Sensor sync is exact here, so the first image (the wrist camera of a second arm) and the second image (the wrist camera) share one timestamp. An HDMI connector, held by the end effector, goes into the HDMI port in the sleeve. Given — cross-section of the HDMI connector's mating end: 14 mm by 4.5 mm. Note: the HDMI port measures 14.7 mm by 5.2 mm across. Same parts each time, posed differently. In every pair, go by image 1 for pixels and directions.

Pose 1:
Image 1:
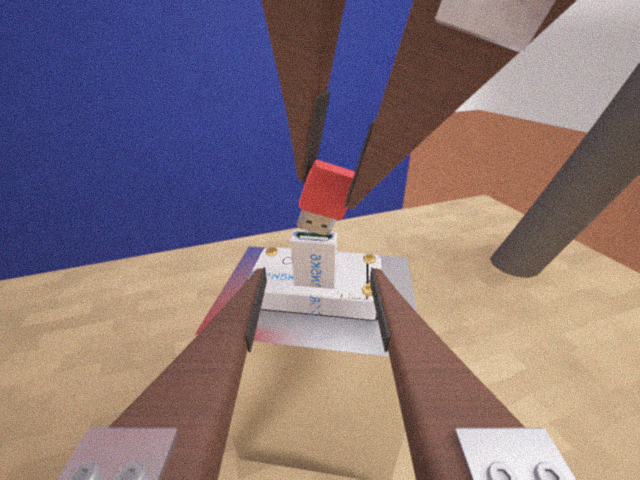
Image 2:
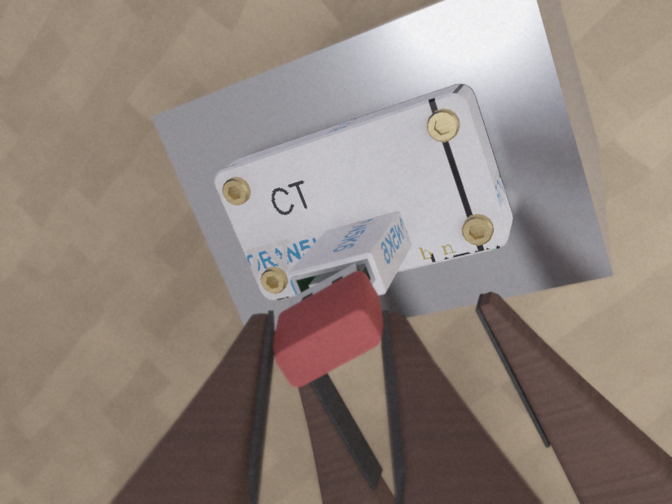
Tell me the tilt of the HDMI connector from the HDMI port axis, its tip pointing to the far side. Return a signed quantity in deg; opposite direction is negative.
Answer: 3
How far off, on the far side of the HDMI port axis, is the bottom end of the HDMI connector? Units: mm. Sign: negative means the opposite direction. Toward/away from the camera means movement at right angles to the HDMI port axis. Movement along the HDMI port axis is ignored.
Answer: 0.1
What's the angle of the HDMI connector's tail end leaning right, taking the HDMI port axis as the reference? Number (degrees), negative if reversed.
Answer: 19
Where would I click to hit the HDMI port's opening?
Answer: (313, 236)
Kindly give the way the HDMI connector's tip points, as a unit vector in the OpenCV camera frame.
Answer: [-0.32, 0.78, 0.55]

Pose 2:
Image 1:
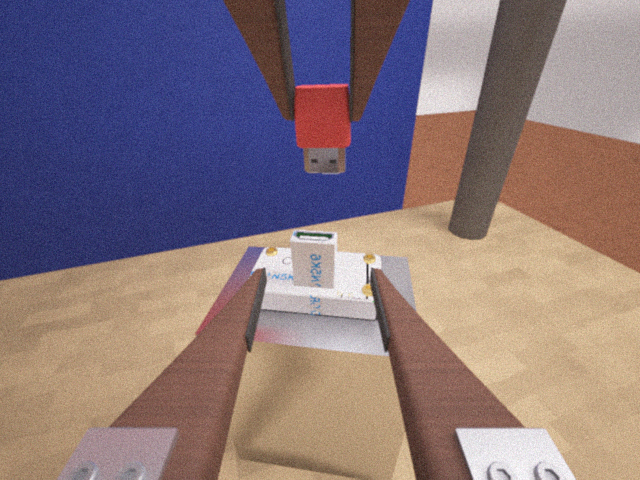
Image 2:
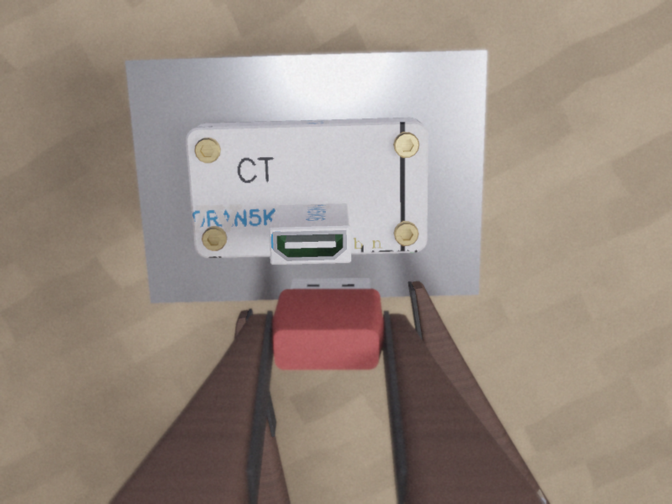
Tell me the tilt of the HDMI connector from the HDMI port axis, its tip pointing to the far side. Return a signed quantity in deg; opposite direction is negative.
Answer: 0
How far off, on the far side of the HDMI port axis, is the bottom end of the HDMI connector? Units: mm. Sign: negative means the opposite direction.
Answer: -1.4
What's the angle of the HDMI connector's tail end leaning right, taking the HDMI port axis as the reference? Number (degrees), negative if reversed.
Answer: -2
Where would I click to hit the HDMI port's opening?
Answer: (313, 236)
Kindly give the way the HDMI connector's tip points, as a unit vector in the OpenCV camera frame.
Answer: [0.04, 0.84, 0.54]

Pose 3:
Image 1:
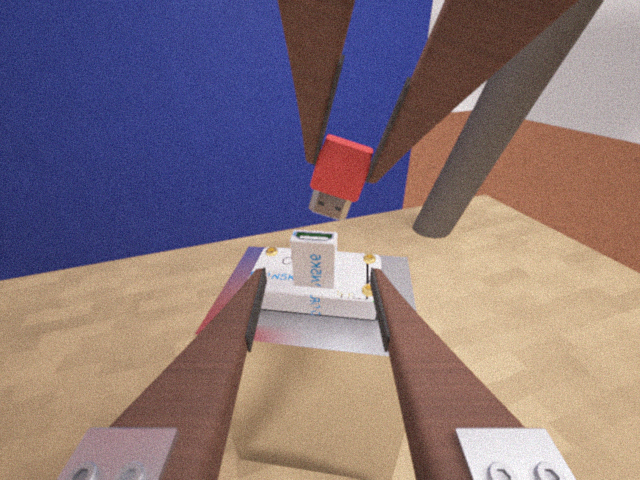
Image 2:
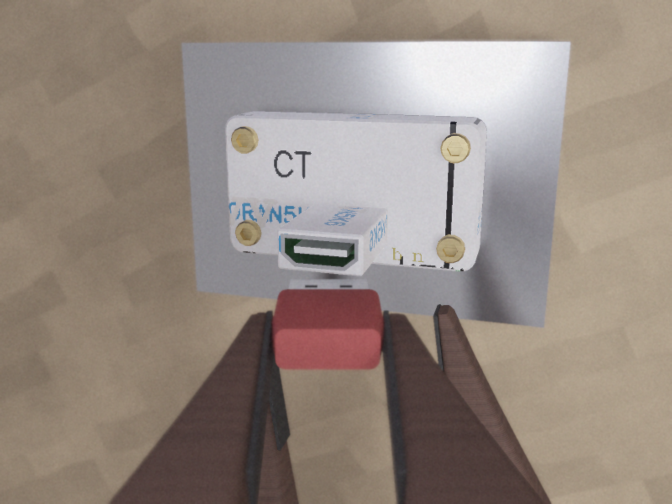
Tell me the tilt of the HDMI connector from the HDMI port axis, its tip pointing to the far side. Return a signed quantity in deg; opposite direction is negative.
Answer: 2
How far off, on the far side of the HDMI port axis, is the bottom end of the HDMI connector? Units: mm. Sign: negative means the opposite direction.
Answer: -4.0
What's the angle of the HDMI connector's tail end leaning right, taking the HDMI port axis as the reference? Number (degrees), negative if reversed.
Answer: 16
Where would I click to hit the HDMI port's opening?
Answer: (313, 236)
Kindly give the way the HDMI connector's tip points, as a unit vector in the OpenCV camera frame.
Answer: [-0.27, 0.80, 0.54]
